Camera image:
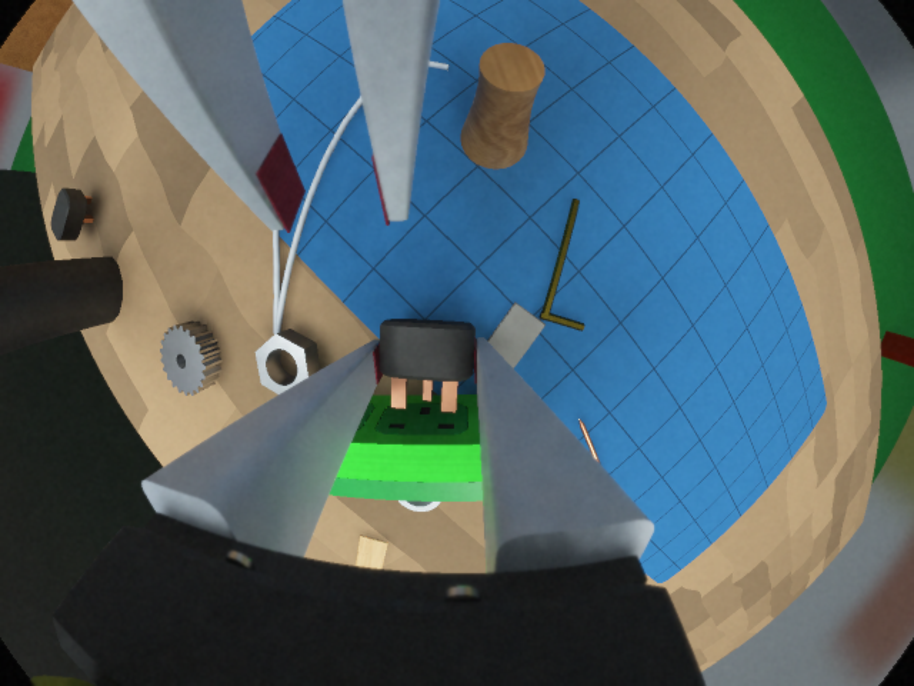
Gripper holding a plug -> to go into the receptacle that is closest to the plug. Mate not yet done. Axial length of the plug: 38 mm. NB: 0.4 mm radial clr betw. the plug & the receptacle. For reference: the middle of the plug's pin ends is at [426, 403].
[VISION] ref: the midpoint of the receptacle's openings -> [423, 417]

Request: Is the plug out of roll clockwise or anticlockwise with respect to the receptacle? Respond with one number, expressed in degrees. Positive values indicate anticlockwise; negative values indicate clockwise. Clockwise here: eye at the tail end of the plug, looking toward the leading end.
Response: -1

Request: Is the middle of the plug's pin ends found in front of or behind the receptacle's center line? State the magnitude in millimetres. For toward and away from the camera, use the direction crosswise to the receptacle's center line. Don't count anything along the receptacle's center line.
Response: Behind, 1.1 mm

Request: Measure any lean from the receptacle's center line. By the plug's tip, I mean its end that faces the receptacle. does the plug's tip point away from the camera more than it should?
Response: no

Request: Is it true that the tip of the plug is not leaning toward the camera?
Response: No

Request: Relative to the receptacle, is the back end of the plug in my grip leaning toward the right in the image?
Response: Yes
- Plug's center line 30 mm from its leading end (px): [428, 339]
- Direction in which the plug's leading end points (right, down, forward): [-0.06, 0.99, 0.11]
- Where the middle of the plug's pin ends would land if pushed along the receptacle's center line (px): [426, 416]
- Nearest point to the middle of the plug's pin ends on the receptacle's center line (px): [422, 404]
